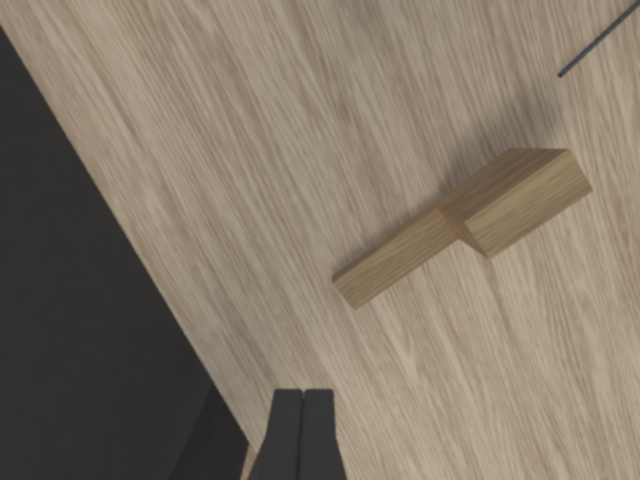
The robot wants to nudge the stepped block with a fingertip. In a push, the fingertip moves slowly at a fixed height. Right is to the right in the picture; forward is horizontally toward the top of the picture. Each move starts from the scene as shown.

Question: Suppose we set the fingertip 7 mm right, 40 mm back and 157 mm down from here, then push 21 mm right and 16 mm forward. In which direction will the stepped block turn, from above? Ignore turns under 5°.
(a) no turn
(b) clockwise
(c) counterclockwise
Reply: a

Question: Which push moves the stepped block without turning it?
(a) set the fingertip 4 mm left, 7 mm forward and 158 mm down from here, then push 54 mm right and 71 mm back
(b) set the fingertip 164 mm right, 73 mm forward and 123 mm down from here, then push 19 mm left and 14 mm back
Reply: (b)

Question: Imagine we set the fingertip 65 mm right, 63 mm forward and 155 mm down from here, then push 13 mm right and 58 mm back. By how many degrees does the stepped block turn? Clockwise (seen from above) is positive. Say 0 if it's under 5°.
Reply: -27
